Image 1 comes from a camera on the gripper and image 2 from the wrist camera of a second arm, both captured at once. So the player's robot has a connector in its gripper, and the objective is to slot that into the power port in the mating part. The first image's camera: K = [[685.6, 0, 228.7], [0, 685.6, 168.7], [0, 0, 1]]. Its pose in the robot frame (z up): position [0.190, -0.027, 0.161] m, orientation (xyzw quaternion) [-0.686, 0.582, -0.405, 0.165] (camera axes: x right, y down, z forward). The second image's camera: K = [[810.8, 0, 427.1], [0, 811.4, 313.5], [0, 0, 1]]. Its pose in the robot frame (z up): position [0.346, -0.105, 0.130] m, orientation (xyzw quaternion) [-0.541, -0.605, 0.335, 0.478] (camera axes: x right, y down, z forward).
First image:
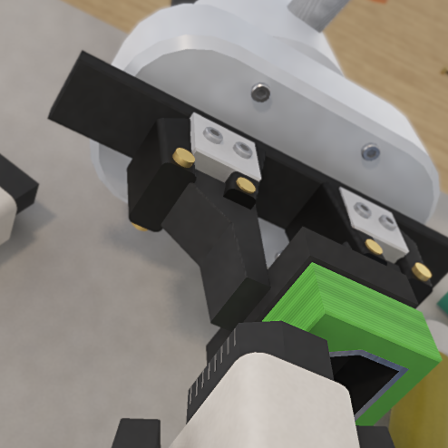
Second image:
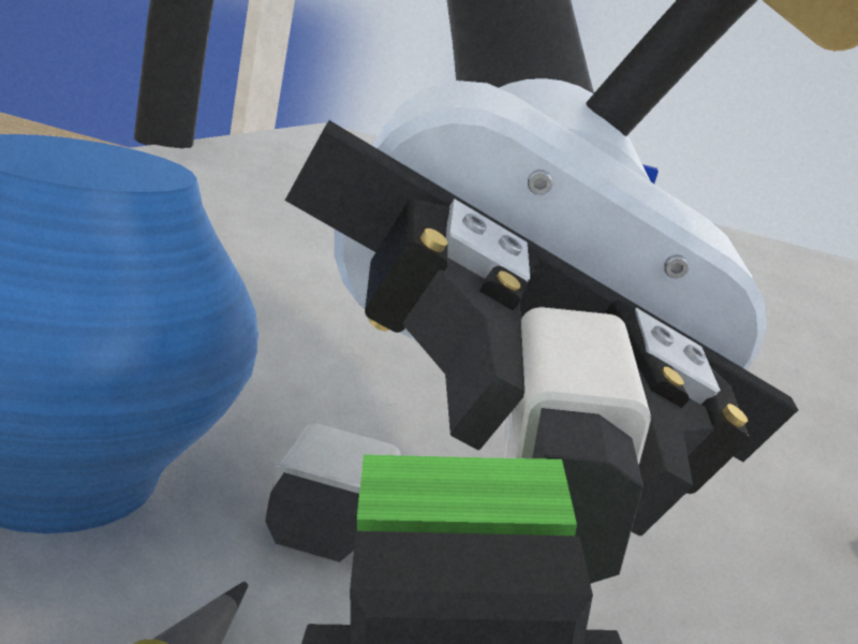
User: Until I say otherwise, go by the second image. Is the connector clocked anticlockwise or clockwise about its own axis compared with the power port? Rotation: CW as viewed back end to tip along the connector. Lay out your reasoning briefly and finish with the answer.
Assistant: Across its tip, its midline runs from (532, 522) to (631, 533)
Matched to the power port, that would run from (532, 523) to (631, 531)
So it's rolled about 2° anticlockwise
So: Anticlockwise
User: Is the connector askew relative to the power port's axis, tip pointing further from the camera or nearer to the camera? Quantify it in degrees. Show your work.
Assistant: Tip at (581, 527)
30 mm back along its center line: (565, 402)
If it were straight, that would be at (552, 402)
The difference has a component of 2.2 px further from the camera
At about 4.74 px/mm, that's 2.2 / 4.74 = 0.5 mm
Its back end leans asin(0.5 / 30) = 1° that way, so its tip points nearer to the camera
So: Nearer, 1°
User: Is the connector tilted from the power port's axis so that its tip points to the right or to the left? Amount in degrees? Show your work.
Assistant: Tip at (581, 527)
30 mm back along its center line: (565, 402)
If it were straight, that would be at (552, 402)
The difference has a component of 13.5 px to the right
At about 5.87 px/mm, that's 13.5 / 5.87 = 2.3 mm
Its back end leans asin(2.3 / 30) = 4° that way, so its tip points to the left
So: Left, 4°
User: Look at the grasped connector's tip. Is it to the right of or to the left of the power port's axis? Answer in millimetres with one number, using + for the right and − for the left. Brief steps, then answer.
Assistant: Tip at (581, 527), power port at (455, 556)
Gap along the axis ≈ 2.9 mm
Pushed straight in, it lands at (585, 542)
Its miss has a component of 130.6 px to the right
Scale that way ≈ 7.32 px/mm
Offset = 130.6 / 7.32 = 17.8 mm
So: 17.8
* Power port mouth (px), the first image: (323, 401)
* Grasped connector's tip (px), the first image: (250, 371)
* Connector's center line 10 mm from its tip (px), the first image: (252, 422)
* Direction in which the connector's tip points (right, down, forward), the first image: [0.00, -0.50, 0.87]
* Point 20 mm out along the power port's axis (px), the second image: (451, 462)
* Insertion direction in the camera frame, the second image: [0.00, 0.49, -0.87]
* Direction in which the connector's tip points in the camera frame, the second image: [-0.07, 0.48, -0.87]
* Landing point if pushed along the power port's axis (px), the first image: (248, 358)
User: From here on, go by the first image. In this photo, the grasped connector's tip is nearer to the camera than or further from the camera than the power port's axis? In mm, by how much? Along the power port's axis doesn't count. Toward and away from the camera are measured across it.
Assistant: Nearer, 13.8 mm
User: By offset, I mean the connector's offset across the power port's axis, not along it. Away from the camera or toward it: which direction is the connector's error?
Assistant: Toward the camera.
